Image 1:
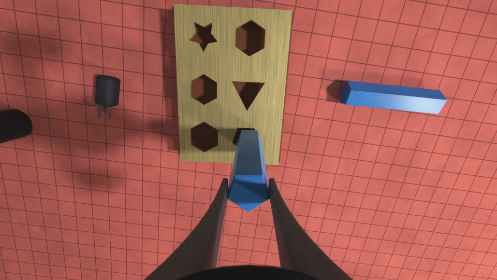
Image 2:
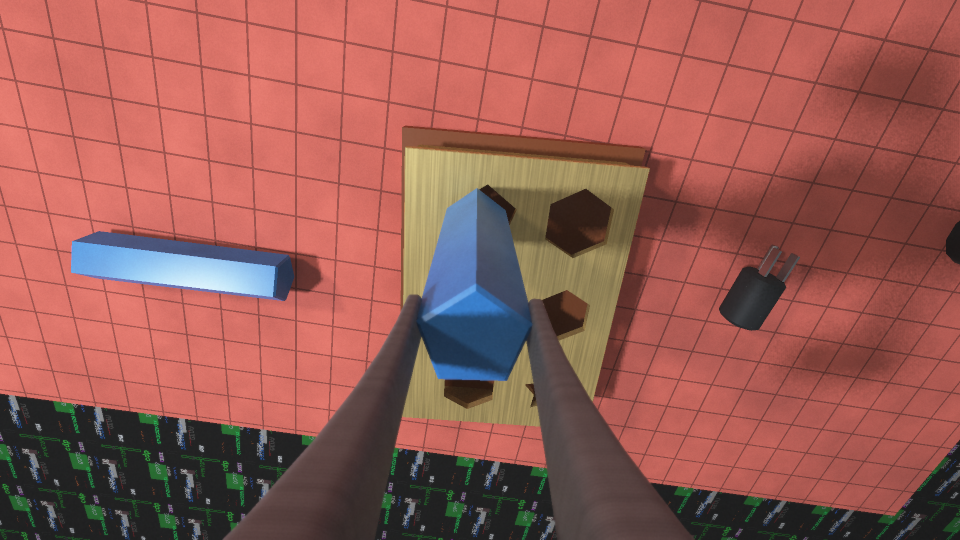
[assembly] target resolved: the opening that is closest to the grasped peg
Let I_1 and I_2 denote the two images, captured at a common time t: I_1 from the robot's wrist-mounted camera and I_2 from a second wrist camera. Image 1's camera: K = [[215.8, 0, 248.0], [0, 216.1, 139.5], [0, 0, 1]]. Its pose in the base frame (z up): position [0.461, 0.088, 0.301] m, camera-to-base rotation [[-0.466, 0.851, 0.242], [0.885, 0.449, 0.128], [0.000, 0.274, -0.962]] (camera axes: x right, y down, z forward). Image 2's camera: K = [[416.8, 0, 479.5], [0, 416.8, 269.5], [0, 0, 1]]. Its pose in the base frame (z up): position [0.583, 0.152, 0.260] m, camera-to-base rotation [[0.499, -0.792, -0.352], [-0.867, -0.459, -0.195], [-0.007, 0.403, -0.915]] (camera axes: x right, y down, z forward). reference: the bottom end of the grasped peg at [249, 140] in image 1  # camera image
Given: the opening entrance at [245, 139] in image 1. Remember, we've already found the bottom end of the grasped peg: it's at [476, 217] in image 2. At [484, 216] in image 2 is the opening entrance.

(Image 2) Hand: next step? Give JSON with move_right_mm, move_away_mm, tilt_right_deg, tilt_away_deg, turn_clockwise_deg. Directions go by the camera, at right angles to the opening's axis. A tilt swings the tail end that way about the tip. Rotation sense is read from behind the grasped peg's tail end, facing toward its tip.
{"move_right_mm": 4.7, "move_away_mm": 0.3, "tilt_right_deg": -1, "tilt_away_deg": 1, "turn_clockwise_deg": 3}
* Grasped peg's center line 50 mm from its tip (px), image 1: [249, 154]
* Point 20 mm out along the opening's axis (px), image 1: [245, 143]
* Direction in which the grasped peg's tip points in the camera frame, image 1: [0.01, -0.30, 0.96]
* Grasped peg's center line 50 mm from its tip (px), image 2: [475, 249]
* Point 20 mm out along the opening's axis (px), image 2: [484, 228]
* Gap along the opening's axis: 3.6 mm
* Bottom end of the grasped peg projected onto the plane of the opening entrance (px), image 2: [476, 216]
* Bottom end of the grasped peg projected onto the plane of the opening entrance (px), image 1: [249, 139]
